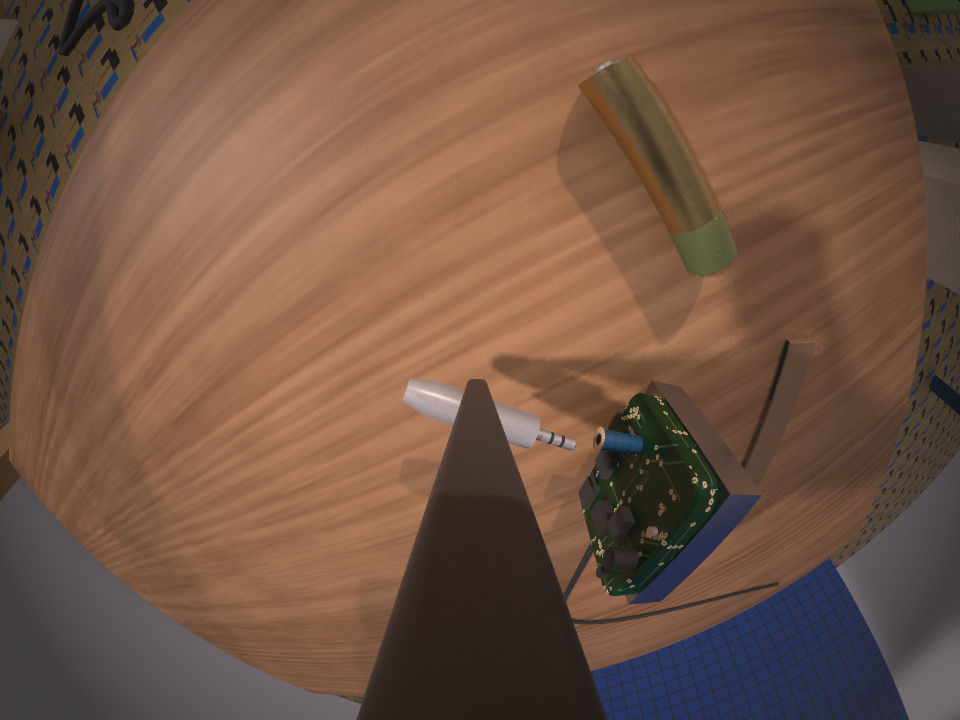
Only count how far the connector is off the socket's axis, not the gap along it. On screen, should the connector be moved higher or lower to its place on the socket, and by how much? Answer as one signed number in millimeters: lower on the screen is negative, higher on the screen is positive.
+3.0 mm
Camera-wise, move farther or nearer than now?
Farther
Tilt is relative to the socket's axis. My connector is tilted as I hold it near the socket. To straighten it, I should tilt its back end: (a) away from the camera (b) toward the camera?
a
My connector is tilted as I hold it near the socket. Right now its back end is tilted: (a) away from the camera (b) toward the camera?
b
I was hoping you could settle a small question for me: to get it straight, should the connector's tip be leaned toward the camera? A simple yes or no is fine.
Yes
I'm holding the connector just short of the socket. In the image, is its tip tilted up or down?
Down
